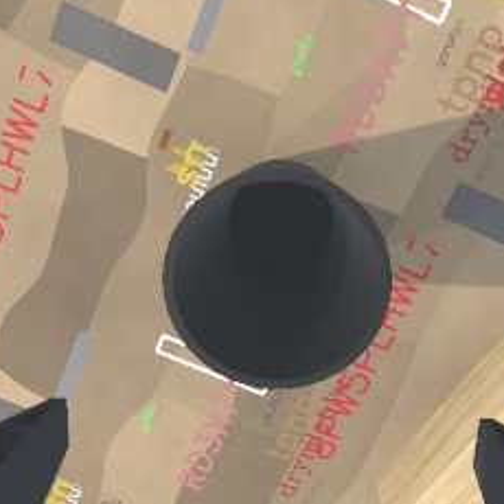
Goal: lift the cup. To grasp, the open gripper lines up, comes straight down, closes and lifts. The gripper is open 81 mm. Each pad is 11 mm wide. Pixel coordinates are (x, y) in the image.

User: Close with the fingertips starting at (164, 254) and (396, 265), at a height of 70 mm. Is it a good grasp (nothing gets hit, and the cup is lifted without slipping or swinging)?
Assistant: Yes
